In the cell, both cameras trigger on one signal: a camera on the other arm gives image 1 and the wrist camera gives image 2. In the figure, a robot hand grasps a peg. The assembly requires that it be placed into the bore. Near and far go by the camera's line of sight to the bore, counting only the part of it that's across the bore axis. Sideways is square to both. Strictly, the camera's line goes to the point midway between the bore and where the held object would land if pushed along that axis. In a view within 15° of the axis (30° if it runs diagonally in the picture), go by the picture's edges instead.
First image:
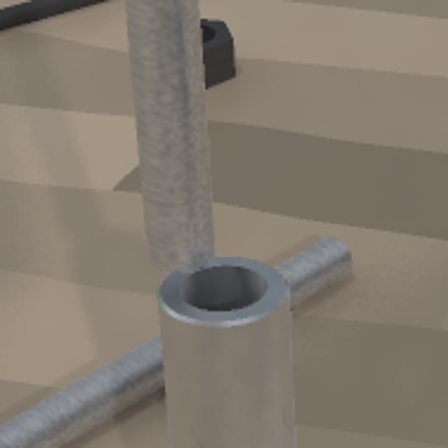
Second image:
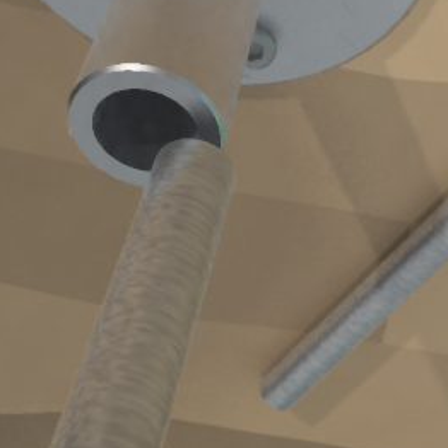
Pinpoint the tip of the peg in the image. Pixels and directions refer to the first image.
[181, 258]
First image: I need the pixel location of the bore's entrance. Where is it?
[223, 288]
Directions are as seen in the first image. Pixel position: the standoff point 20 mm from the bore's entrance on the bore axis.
[212, 119]
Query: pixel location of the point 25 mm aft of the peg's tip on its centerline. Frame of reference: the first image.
[165, 47]
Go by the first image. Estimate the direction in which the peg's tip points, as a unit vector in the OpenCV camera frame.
[0.01, 0.79, 0.62]
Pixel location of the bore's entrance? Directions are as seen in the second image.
[145, 131]
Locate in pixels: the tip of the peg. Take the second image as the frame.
[196, 167]
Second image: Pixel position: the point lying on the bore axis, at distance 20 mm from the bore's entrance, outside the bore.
[95, 280]
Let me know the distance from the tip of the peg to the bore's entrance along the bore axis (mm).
2.2 mm
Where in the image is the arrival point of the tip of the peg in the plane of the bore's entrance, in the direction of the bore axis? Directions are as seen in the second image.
[200, 153]
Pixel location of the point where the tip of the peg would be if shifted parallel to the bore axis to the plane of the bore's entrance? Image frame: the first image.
[183, 276]
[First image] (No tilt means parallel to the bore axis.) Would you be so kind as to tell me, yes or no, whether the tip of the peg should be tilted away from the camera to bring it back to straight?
No
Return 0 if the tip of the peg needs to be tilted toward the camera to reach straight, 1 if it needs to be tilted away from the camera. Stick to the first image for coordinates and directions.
0
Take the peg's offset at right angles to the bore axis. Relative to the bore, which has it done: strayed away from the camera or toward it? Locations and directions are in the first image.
away
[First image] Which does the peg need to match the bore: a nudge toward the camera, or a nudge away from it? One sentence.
It needs a nudge toward the camera.
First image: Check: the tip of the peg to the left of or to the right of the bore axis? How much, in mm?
left, 4.2 mm
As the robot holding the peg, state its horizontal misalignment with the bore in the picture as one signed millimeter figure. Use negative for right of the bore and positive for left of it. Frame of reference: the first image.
+4.2 mm
